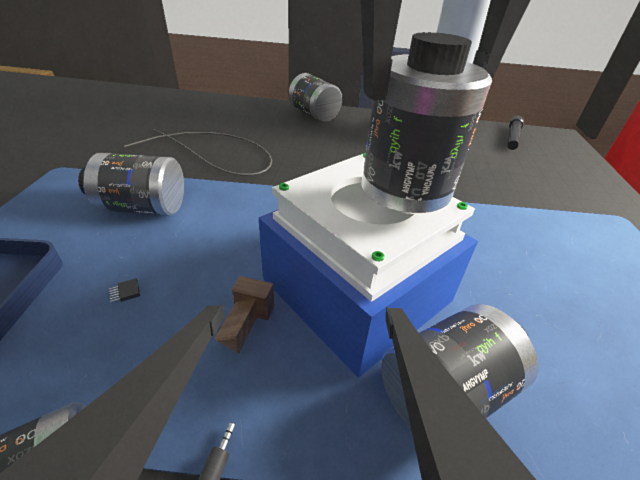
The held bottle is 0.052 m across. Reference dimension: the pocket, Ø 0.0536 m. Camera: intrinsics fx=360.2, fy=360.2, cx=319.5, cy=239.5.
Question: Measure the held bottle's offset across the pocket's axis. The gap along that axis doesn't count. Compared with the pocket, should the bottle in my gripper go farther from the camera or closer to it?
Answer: It should go farther from the camera.
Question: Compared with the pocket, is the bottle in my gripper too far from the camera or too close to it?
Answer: It's too close to the camera.
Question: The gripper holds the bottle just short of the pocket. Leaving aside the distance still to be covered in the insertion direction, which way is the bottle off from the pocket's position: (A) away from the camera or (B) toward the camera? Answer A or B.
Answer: B
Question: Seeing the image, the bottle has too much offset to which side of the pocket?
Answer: The right
